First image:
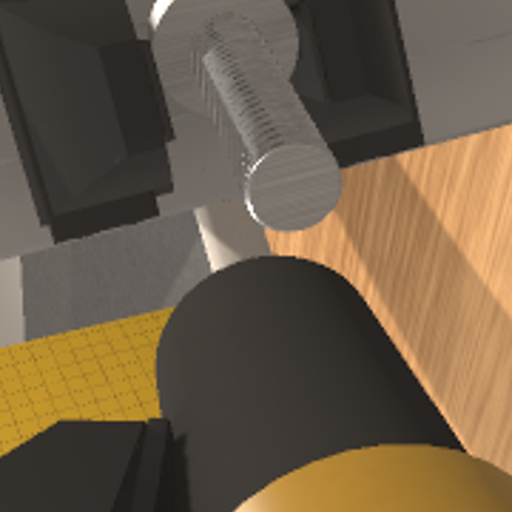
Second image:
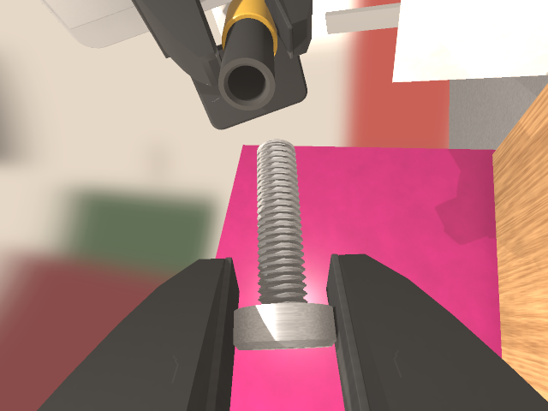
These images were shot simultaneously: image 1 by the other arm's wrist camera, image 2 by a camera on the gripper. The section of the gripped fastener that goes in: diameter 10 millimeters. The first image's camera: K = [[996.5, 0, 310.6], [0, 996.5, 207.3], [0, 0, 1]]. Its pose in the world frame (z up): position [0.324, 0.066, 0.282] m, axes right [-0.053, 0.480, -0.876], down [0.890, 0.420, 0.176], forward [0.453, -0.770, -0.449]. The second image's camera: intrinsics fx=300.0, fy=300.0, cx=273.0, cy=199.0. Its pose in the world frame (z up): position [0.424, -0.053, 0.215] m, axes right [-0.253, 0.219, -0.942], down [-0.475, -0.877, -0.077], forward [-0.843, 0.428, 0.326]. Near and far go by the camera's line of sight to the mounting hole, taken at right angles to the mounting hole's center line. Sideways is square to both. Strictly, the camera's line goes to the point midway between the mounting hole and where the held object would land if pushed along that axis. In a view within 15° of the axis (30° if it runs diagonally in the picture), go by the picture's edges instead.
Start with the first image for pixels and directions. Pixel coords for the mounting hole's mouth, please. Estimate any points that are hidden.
(269, 361)
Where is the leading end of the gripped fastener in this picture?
(295, 190)
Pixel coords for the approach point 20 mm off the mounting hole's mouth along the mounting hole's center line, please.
(231, 264)
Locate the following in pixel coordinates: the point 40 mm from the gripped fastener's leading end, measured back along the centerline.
(224, 44)
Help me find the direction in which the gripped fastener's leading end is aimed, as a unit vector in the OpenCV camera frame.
[0.24, 0.49, -0.84]
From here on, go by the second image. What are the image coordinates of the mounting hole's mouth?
(246, 86)
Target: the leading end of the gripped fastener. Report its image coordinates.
(275, 150)
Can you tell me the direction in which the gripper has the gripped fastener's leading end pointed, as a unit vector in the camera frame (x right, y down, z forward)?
[-0.03, -0.89, 0.46]
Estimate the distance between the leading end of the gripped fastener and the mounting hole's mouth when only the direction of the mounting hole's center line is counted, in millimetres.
24.6 mm
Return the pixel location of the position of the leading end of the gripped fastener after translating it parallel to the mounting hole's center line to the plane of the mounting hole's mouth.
(273, 96)
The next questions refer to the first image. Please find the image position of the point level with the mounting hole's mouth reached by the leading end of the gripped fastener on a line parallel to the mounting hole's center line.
(361, 287)
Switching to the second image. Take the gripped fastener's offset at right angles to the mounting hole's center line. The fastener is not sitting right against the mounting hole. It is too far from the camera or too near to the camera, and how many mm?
Too far from the camera, by 3.1 mm.
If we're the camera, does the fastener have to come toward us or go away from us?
toward us
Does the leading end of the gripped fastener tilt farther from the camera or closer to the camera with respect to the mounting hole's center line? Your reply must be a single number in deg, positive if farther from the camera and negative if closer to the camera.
-12
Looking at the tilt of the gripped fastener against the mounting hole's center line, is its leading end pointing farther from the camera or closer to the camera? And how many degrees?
closer, 12°
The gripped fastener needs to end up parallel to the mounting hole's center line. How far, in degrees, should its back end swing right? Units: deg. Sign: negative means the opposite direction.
-1
